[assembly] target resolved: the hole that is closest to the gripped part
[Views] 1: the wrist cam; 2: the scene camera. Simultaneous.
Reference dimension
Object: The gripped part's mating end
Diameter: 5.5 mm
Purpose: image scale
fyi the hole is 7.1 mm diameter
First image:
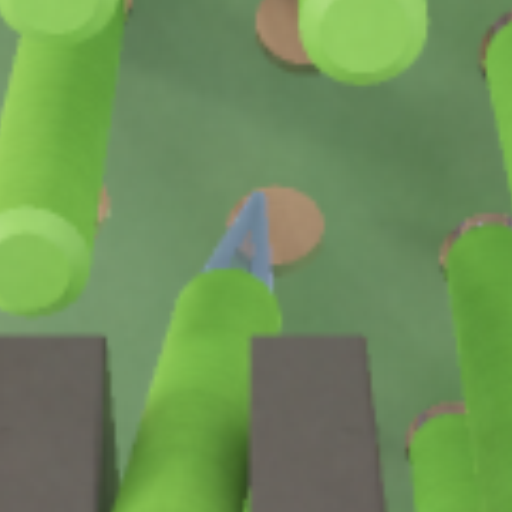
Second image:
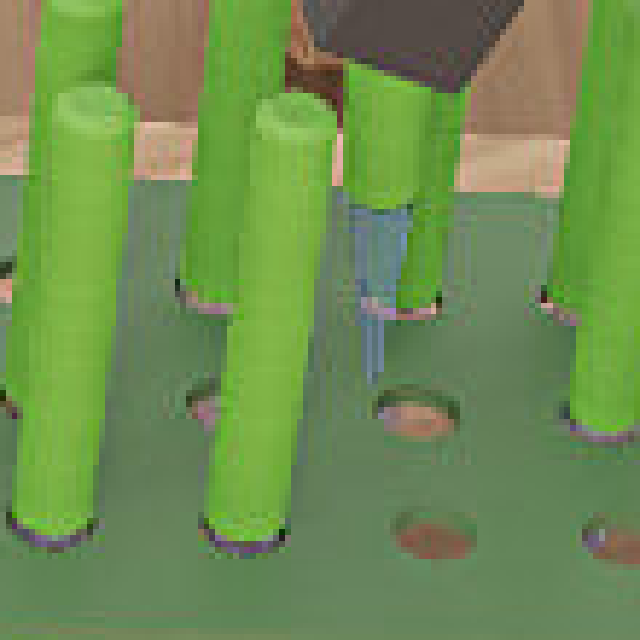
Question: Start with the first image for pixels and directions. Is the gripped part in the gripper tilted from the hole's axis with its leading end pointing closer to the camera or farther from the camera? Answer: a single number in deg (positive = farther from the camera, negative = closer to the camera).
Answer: 5.3
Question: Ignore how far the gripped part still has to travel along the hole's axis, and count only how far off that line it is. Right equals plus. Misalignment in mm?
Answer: -1.2 mm
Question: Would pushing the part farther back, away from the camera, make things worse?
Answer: No
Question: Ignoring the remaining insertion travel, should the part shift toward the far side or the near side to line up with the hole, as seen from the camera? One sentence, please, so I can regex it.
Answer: It should shift toward the far side.
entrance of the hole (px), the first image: (275, 232)
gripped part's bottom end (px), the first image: (258, 198)
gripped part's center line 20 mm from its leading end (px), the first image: (230, 306)
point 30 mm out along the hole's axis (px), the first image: (277, 445)
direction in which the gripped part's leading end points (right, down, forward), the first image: [0.08, -0.44, 0.89]
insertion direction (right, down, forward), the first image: [0.00, -0.53, 0.85]
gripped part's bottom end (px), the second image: (371, 379)
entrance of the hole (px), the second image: (417, 411)
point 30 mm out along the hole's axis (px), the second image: (460, 117)
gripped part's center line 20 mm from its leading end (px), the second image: (381, 198)
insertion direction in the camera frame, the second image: [-0.11, 0.80, 0.59]
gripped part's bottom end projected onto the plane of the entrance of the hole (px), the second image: (364, 423)
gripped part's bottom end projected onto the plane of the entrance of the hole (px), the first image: (258, 171)
